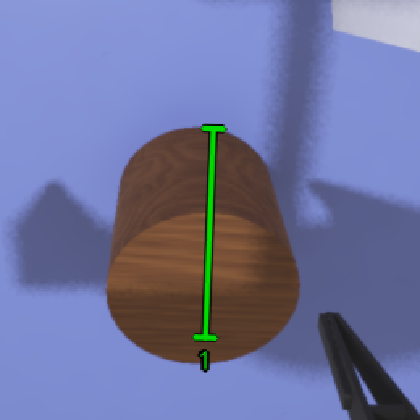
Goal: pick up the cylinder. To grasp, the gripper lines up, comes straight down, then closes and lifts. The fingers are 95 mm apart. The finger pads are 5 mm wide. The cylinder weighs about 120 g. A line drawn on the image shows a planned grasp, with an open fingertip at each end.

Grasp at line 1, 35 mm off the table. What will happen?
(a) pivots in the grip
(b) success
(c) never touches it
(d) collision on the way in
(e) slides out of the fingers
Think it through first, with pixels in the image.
Open fingertips: [205, 337] and [213, 128]
Way in: clear.
The fingers overlap it by 26 mm from their tips.
Width at the pads: 64 mm
Once gripped, the pads press on it head-on.
Weight: about 120 g
Center of mass: [198, 239], 4 mm horizontally from the middle of where it's gripped
The pads can hold that.
Answer: b
